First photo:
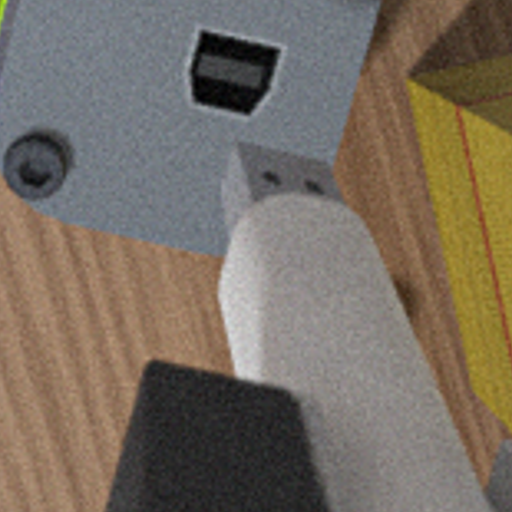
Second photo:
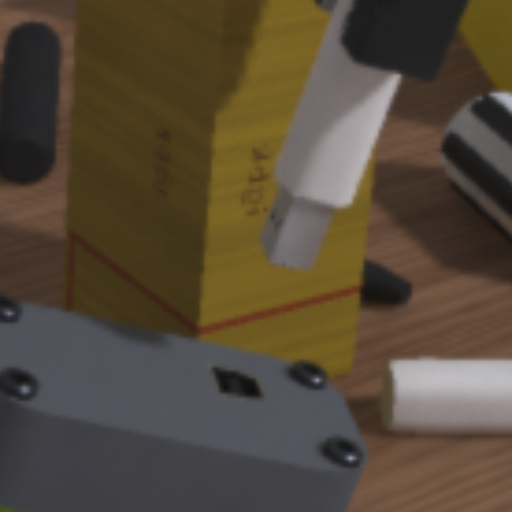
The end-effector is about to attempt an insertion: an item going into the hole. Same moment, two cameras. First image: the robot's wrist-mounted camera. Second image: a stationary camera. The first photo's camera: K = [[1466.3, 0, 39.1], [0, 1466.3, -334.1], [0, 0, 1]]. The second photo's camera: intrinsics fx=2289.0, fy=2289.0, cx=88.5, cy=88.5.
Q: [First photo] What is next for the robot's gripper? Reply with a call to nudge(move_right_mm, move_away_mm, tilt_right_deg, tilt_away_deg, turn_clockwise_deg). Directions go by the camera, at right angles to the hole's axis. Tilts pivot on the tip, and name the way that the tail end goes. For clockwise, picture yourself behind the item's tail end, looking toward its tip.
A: nudge(-0.1, 0.0, 0, 0, 0)
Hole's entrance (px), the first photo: (231, 74)
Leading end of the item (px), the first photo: (269, 189)
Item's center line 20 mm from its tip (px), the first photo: (314, 330)
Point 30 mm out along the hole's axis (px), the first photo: (282, 232)
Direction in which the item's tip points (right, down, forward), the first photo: [-0.01, -0.14, 0.99]
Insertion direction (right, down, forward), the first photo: [-0.01, -0.14, 0.99]
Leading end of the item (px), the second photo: (285, 257)
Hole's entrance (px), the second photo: (237, 384)
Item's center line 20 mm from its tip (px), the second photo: (328, 143)
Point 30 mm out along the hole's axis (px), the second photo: (300, 219)
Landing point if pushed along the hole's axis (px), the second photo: (237, 383)
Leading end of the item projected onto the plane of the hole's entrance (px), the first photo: (231, 73)
